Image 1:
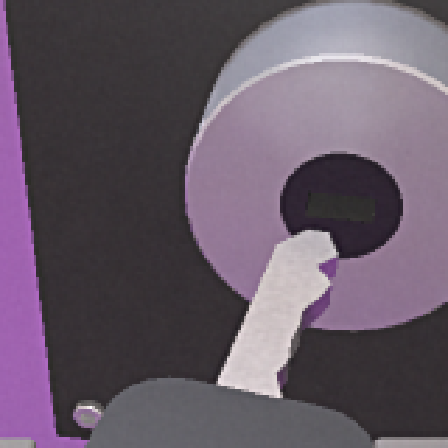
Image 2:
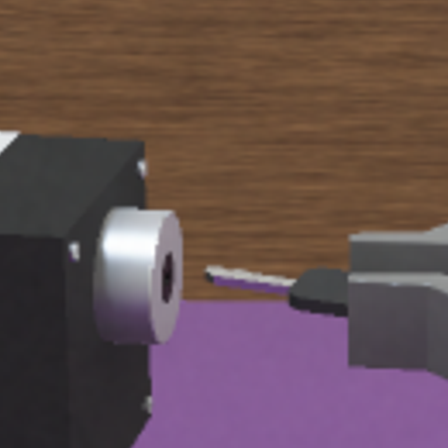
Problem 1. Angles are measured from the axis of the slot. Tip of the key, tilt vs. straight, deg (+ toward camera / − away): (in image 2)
-5.9°
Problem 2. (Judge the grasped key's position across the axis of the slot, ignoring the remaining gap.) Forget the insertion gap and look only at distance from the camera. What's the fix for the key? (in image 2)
Move it away from the camera.
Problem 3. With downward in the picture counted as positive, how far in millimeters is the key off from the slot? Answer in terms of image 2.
-1.5 mm
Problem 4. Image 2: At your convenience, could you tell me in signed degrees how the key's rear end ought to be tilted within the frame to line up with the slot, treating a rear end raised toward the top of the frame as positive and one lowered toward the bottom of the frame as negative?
+4.6°
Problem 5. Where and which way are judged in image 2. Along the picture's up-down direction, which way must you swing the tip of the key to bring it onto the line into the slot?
Downward
